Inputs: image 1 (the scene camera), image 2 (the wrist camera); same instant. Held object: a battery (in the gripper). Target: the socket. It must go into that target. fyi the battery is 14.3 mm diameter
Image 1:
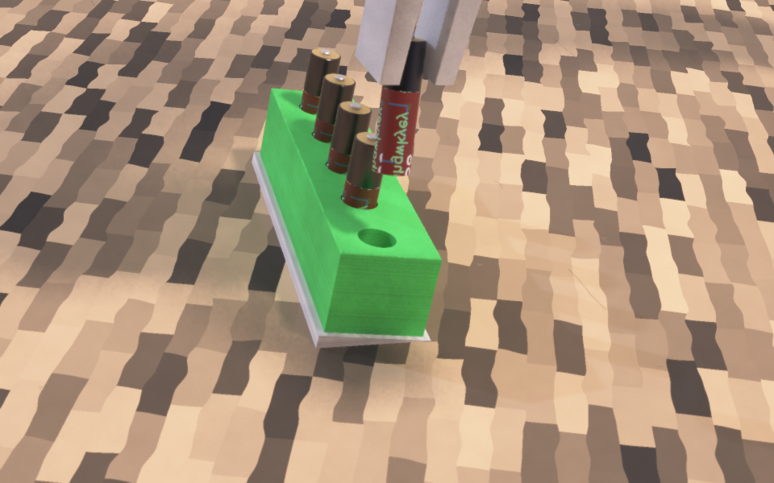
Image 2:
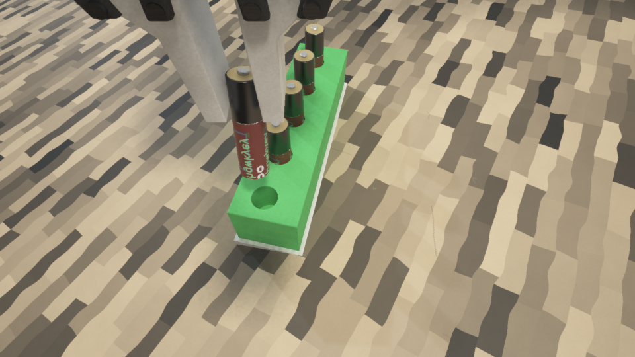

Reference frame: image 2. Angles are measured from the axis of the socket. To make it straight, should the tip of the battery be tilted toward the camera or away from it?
The tip should be tilted 12.2° away from the camera.
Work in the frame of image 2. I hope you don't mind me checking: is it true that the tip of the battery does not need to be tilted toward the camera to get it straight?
Yes
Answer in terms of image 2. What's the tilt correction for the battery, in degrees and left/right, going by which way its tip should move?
5.8° right
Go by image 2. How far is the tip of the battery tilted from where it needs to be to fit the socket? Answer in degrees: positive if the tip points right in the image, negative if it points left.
-5.8°
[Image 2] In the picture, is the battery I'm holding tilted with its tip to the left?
Yes
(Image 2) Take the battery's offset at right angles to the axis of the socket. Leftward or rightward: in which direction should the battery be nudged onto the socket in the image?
Rightward
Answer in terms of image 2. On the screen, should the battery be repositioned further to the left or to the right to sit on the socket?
It should be repositioned further to the right.
